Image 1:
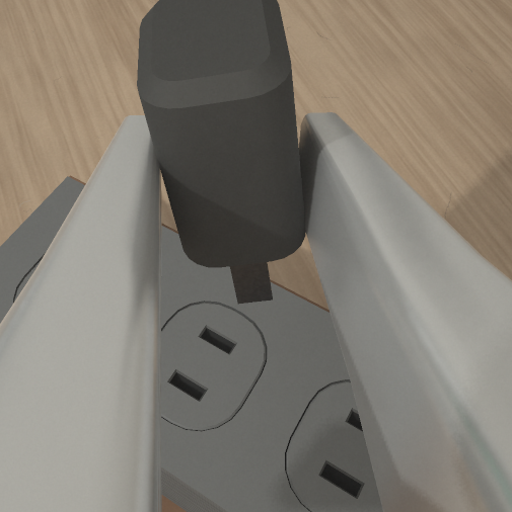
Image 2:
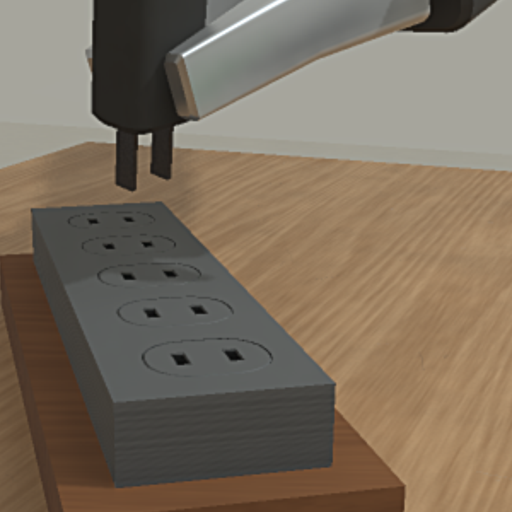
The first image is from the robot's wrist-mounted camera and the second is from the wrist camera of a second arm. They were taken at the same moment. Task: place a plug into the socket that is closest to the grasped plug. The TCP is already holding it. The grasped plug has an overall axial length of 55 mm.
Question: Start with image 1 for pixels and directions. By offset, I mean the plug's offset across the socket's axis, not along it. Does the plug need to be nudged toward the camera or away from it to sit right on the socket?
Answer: Toward it
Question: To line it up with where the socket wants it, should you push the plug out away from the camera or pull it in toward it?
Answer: Pull in
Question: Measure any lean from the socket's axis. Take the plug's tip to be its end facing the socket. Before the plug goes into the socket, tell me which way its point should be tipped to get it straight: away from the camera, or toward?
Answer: Away
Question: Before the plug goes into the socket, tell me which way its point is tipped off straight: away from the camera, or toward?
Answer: Toward
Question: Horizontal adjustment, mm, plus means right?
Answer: -8.6 mm
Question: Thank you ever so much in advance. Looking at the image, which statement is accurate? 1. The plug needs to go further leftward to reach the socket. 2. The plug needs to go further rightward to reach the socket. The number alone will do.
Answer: 1
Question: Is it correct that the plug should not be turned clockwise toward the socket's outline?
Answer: No
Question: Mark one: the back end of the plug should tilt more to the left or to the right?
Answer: right
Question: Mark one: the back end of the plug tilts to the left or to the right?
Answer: left
